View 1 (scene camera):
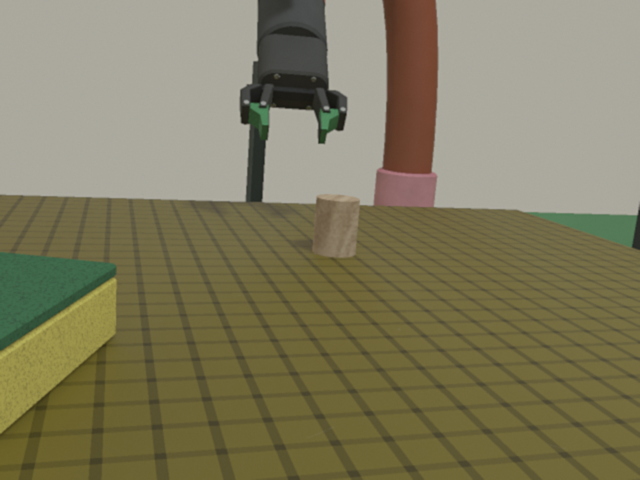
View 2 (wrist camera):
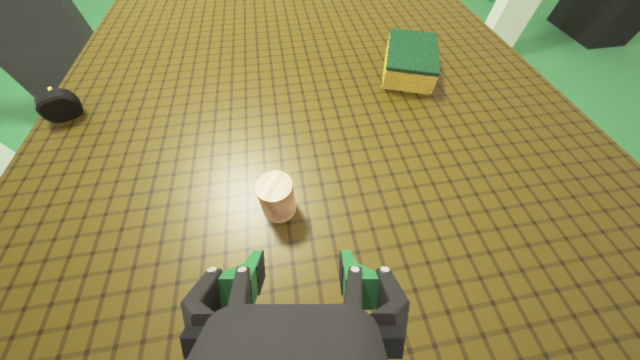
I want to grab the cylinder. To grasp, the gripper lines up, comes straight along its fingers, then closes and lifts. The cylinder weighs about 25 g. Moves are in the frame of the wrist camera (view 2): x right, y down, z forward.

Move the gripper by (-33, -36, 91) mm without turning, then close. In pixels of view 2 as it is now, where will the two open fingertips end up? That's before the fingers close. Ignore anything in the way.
(250, 194) and (297, 194)

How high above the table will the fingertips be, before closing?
31 mm

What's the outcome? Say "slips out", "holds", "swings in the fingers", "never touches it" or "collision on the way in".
holds

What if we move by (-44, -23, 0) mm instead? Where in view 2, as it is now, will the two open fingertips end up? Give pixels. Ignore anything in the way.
(192, 226) and (266, 225)

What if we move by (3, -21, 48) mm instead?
(281, 216) and (338, 216)

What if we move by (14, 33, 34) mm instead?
(294, 292) and (355, 292)

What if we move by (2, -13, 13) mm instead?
(271, 237) and (340, 237)

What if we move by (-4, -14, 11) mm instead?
(261, 236) and (331, 236)

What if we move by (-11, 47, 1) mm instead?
(246, 340) and (321, 339)

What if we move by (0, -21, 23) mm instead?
(271, 221) and (336, 221)

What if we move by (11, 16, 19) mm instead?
(287, 278) and (353, 278)
